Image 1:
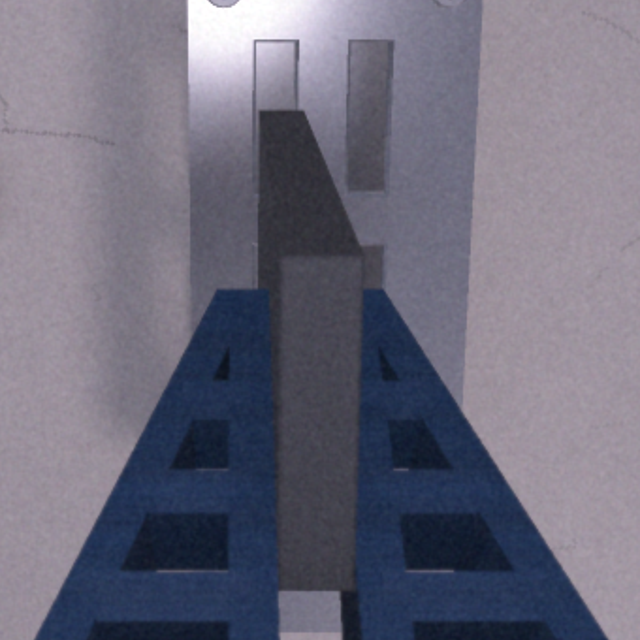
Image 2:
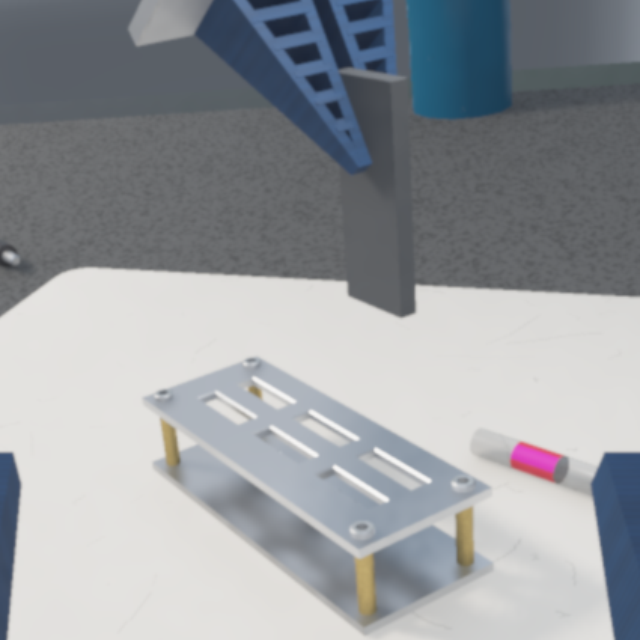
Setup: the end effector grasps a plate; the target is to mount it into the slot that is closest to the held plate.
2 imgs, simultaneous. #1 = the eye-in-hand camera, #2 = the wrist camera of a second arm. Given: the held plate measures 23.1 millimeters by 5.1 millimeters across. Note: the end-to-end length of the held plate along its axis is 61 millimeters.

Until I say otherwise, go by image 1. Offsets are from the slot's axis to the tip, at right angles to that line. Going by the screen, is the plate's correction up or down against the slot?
The correction is up on the screen.
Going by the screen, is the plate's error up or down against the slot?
The error is down on the screen.
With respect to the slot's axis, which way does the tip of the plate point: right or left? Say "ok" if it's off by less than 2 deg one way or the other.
ok
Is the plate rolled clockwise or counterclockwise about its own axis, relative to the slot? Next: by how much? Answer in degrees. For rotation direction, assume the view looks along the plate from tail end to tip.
0.0 deg
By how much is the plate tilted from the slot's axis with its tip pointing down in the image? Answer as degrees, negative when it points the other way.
-0.8
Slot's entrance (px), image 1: [275, 119]
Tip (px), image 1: [280, 208]
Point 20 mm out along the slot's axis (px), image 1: [282, 139]
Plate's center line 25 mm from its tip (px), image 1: [290, 269]
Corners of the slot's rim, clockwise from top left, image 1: [256, 42], [295, 42], [293, 194], [255, 194]
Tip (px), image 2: [381, 305]
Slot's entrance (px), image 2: [392, 468]
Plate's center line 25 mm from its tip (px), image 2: [376, 215]
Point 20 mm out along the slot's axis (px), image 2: [389, 405]
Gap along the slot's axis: 49 mm
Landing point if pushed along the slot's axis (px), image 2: [389, 461]
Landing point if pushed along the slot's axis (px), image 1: [263, 141]
